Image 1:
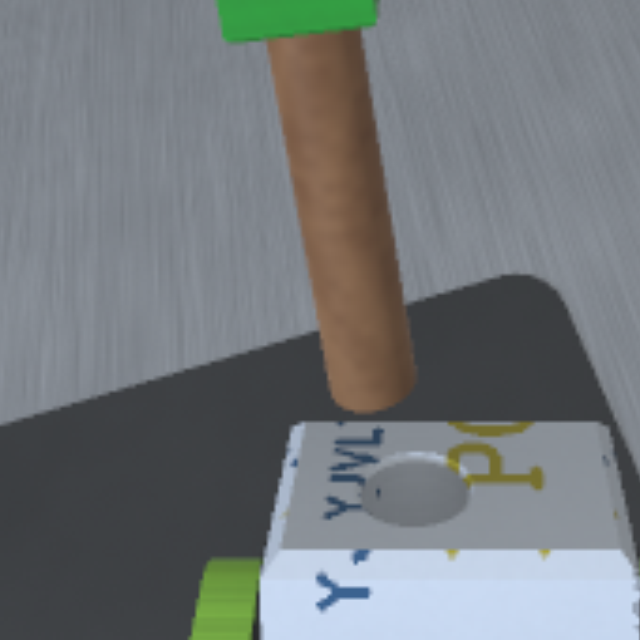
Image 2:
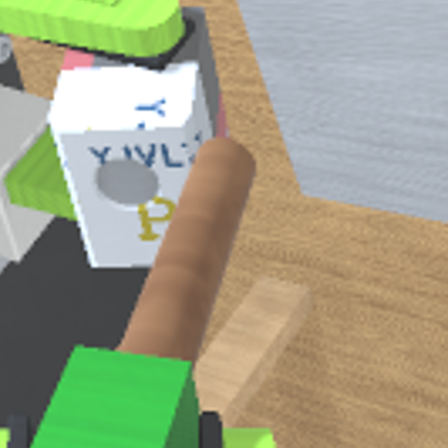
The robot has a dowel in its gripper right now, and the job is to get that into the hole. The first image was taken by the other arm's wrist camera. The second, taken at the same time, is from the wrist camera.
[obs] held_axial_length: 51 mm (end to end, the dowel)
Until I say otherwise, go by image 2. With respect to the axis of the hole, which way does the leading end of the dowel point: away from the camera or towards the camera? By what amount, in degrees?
away, 5 degrees
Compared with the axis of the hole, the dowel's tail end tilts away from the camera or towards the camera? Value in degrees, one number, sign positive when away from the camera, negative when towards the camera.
-5
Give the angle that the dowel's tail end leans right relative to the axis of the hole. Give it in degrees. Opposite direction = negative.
-11
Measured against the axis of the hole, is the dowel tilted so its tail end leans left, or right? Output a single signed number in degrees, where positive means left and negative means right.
11
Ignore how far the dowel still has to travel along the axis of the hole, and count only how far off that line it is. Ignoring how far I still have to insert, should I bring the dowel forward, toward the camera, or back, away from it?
I should bring it back.
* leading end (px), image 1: (373, 381)
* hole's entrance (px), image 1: (414, 488)
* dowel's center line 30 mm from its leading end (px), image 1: (317, 55)
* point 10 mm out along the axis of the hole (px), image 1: (414, 360)
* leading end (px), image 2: (226, 163)
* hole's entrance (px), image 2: (126, 184)
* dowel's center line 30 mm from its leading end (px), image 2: (155, 362)
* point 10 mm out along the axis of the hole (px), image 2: (115, 250)
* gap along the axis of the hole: 0.9 mm
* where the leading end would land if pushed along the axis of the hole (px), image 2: (226, 157)
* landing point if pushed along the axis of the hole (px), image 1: (373, 391)
